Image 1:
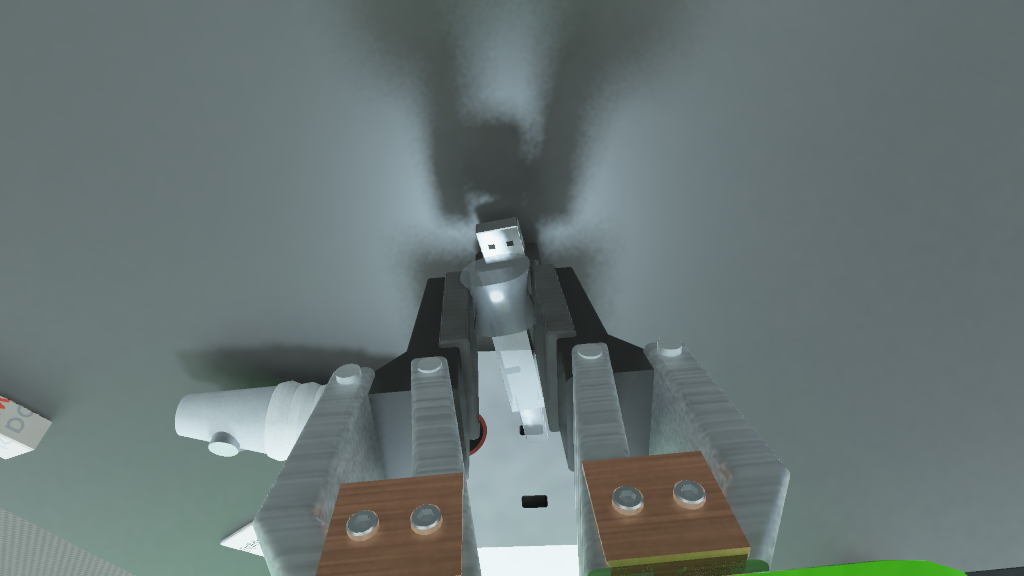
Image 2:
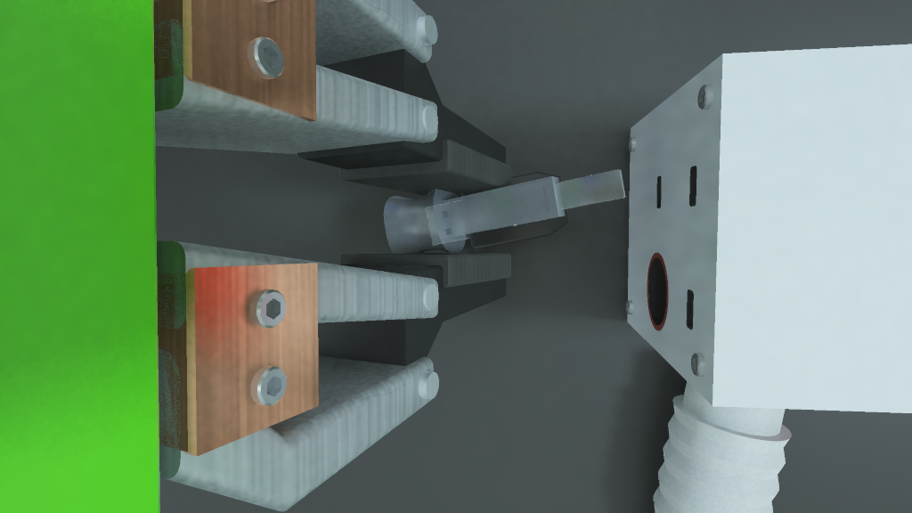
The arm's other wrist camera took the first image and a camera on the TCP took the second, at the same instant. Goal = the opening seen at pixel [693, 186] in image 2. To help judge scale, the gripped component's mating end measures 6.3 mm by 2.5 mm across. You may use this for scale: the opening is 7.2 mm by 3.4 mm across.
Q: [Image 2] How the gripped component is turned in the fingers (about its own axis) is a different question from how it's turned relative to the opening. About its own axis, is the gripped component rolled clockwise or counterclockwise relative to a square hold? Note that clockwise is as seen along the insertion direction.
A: Clockwise

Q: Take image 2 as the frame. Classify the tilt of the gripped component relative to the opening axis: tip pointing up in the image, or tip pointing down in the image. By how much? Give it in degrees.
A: Up, 11 deg

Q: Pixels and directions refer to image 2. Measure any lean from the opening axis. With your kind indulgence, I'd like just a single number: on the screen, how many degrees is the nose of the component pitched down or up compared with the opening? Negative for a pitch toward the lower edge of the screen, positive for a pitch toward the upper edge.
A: +11°

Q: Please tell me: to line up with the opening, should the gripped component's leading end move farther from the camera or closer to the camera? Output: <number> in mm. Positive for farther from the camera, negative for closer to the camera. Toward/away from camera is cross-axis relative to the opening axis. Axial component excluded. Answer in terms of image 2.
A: -14.1

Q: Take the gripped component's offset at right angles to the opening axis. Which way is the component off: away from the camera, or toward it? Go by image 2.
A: away

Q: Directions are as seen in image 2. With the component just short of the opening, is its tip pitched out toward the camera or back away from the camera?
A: Out toward the camera

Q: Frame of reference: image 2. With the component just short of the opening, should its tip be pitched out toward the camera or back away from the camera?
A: Back away from the camera

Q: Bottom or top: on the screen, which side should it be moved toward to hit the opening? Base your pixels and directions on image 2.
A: bottom

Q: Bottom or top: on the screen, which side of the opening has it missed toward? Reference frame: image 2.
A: top
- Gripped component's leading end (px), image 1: [537, 439]
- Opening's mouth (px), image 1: [534, 501]
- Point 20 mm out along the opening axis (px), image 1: [534, 468]
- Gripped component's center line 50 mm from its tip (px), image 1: [500, 292]
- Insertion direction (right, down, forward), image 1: [0.03, 0.71, 0.71]
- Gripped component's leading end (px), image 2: [622, 183]
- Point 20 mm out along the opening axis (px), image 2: [583, 188]
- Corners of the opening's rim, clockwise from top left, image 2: [690, 167], [696, 166], [695, 205], [689, 205]
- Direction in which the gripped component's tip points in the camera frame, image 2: [0.89, -0.15, -0.43]
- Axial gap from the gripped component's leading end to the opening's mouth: 10.0 mm
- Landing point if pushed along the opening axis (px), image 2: [670, 182]
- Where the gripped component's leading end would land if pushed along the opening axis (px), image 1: [537, 456]

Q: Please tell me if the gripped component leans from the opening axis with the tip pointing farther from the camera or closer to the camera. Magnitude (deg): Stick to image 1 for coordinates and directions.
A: Closer, 17 deg

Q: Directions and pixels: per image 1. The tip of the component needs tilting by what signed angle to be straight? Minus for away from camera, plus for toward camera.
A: -17°
